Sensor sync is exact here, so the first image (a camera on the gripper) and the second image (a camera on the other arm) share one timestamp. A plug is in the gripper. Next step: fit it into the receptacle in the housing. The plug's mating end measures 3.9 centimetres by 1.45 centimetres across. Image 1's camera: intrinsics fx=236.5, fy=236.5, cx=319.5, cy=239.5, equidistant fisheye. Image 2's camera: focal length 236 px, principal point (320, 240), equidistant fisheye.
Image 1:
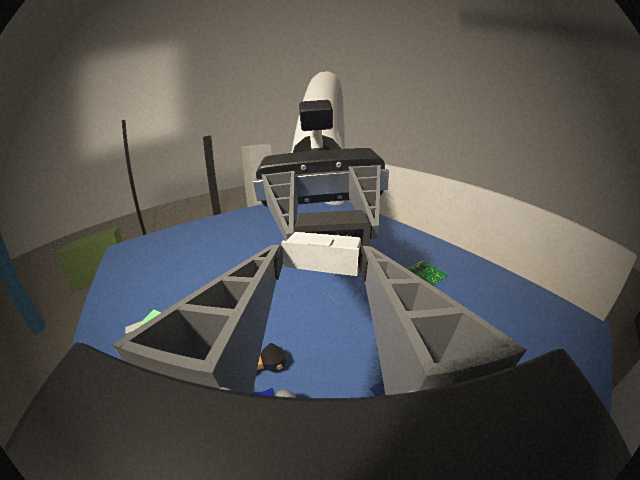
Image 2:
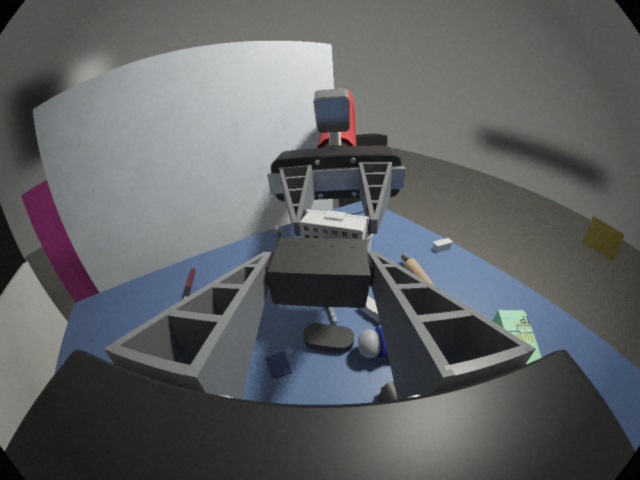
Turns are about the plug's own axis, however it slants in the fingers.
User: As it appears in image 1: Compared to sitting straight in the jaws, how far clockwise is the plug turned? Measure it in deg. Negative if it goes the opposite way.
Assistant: -2.1
